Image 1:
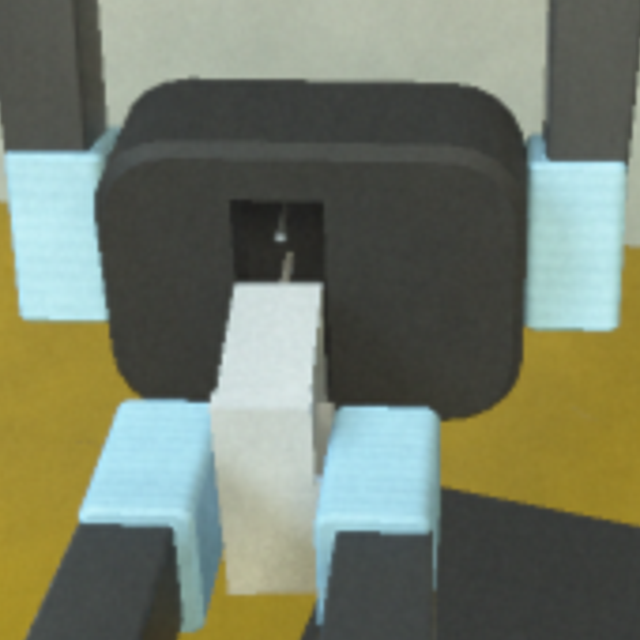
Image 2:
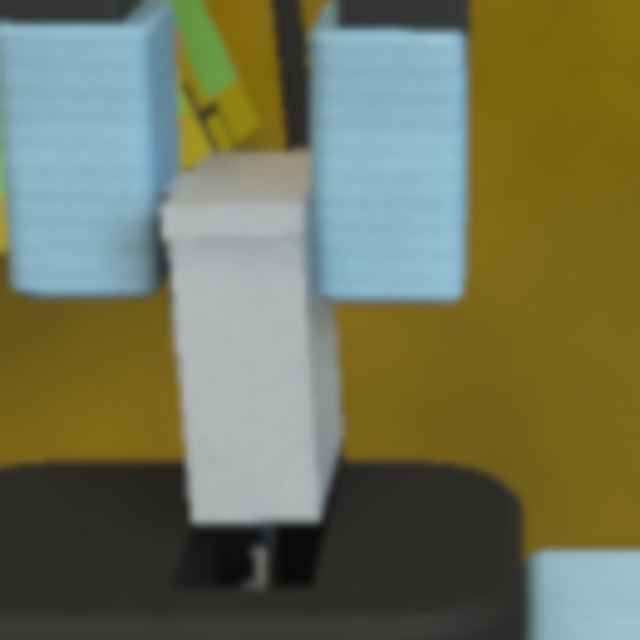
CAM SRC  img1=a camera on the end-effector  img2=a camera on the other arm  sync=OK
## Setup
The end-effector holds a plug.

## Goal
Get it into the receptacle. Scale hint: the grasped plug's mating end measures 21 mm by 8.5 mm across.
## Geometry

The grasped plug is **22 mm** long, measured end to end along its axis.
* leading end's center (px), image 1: [284, 369]
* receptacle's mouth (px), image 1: [281, 297]
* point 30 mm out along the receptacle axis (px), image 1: [245, 476]
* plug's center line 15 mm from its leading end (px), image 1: [273, 460]
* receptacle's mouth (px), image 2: [259, 528]
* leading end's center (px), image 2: [272, 479]
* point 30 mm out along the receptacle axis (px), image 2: [238, 84]
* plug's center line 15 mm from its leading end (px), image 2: [258, 272]
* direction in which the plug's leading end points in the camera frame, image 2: [0.03, 0.94, 0.34]
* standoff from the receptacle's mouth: 1 mm
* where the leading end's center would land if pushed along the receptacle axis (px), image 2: [272, 488]
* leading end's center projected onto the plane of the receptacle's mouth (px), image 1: [284, 365]

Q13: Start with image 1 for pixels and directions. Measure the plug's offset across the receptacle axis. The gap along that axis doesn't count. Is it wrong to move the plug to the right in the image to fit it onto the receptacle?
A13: Yes

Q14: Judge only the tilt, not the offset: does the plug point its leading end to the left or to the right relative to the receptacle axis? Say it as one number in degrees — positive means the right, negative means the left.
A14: -2

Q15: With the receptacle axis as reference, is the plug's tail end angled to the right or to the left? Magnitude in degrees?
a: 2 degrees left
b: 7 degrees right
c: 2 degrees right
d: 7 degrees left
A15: c

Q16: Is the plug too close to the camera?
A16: No.

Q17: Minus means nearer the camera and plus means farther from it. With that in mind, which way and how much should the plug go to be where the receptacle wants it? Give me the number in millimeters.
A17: -8 mm

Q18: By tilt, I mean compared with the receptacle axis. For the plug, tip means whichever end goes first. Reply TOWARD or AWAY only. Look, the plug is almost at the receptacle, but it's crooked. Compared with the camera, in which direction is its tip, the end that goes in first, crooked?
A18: TOWARD

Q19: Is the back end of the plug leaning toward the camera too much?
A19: No

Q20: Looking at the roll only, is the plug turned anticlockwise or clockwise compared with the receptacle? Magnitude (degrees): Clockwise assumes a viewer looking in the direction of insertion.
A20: 0 degrees

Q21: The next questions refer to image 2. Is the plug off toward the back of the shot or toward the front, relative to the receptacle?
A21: Toward the back

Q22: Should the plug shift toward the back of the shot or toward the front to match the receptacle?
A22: Toward the front

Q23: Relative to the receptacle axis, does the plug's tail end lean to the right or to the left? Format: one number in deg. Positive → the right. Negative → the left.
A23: -1

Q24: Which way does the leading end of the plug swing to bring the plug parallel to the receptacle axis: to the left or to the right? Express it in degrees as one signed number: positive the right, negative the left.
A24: -1
